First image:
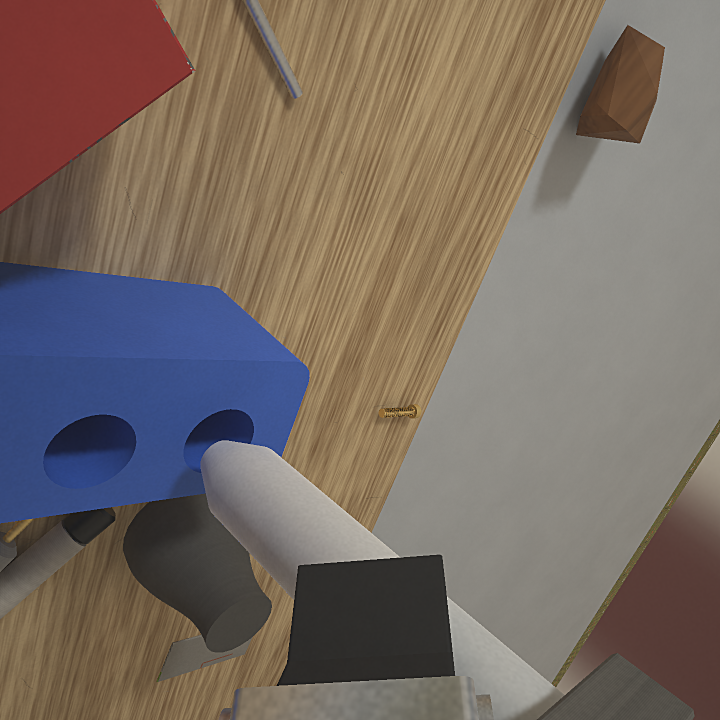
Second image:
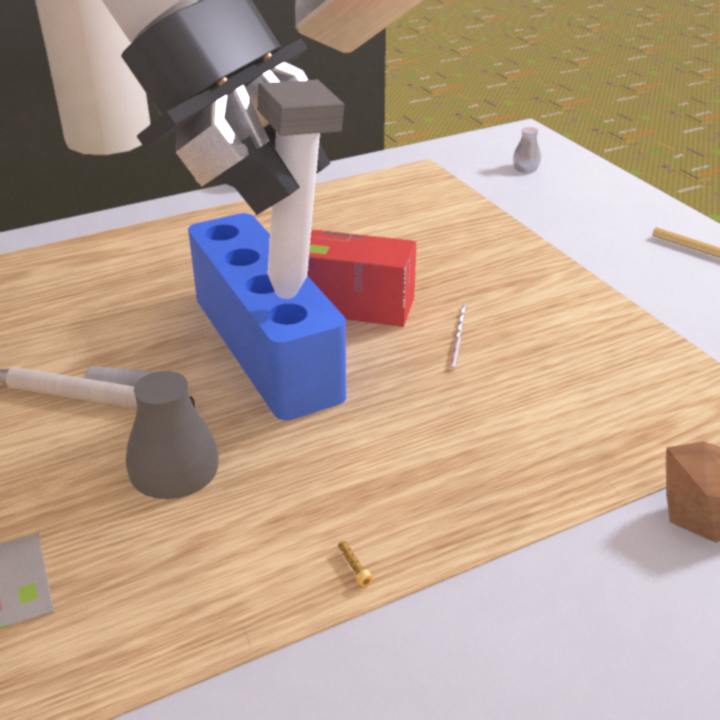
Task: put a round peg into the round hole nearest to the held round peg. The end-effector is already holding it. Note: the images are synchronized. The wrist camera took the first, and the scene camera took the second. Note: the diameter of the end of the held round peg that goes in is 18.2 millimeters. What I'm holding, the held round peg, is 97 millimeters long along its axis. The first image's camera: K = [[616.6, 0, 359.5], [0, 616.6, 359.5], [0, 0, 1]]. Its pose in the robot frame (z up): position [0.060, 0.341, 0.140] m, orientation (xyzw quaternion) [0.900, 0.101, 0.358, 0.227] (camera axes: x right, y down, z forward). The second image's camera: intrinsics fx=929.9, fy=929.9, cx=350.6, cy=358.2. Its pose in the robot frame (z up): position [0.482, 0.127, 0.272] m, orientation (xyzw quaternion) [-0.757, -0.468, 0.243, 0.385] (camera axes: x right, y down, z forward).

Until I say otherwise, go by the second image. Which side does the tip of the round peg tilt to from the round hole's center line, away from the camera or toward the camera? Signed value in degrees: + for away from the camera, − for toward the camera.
1
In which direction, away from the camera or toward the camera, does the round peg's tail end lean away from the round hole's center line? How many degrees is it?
1° toward
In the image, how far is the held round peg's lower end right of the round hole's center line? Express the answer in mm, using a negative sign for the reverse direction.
-0.5
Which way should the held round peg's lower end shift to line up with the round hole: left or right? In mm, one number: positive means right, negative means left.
0.5
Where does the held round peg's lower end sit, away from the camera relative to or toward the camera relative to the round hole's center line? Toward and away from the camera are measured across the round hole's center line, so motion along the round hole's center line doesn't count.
away
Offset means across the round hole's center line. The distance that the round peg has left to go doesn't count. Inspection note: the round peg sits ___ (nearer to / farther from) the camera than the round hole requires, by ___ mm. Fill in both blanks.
Farther from, 5.2 mm
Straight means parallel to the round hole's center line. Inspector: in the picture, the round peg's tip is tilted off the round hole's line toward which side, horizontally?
Left
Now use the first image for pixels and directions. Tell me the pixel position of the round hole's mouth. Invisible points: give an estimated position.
[219, 441]
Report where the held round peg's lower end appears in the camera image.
[218, 458]
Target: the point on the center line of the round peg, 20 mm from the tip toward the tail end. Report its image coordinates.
[269, 506]
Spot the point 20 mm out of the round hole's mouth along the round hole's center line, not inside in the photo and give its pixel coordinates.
[261, 493]
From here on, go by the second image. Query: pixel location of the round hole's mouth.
[287, 313]
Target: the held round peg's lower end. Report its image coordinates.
[285, 293]
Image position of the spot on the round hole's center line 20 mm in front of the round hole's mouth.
[285, 277]
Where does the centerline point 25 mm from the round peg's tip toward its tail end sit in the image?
[289, 246]
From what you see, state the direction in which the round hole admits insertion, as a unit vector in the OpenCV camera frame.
[0.01, 0.81, 0.58]
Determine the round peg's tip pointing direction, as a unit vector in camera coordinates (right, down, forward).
[-0.10, 0.80, 0.59]
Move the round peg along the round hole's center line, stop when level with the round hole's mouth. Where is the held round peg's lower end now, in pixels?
[286, 308]
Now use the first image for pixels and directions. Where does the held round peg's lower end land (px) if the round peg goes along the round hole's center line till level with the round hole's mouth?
[202, 438]
